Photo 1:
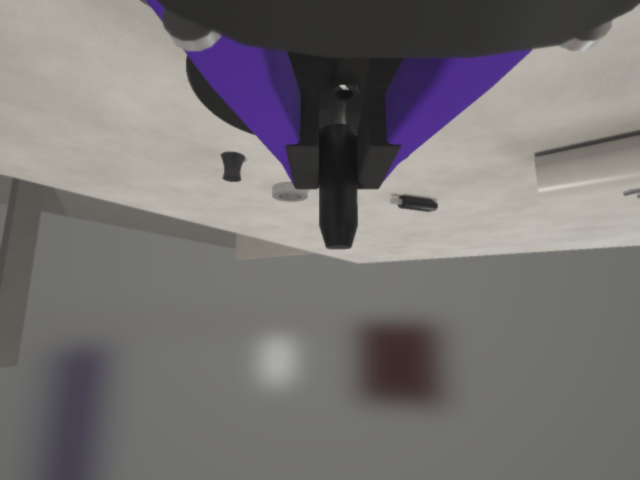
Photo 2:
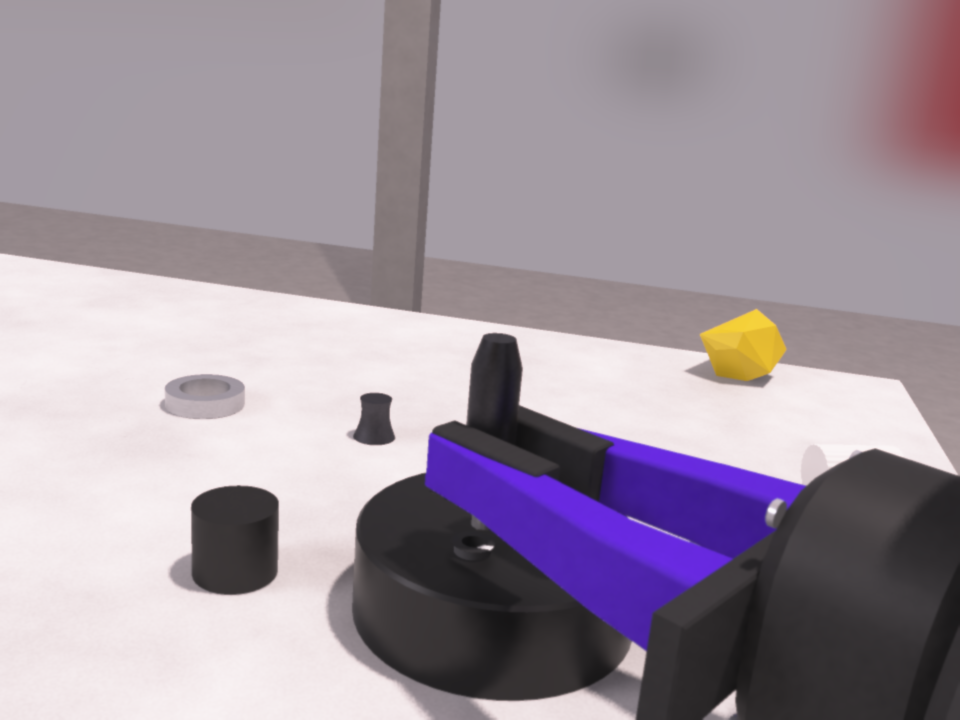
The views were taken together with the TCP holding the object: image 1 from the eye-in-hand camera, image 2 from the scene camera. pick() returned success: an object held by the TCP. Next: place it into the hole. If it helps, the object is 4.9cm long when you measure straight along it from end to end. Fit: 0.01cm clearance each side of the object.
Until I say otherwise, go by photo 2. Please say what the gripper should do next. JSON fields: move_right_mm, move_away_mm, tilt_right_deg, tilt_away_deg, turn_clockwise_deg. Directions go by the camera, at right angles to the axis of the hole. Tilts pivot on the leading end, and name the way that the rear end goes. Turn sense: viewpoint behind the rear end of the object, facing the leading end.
{"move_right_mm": -1.9, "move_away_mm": -1.7, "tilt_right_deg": 0, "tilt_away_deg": 0, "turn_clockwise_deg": 0}
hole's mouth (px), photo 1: (344,94)
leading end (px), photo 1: (337,102)
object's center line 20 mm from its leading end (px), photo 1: (337,158)
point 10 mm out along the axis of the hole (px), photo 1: (344,121)
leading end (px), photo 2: (482,527)
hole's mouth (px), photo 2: (473,541)
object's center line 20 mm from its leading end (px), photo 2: (488,453)
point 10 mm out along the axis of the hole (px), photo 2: (476,505)
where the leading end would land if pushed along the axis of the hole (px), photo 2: (481,539)
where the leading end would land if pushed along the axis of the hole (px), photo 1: (337,93)
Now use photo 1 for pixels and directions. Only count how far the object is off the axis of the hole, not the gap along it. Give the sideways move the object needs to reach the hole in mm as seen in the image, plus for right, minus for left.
+2.5 mm
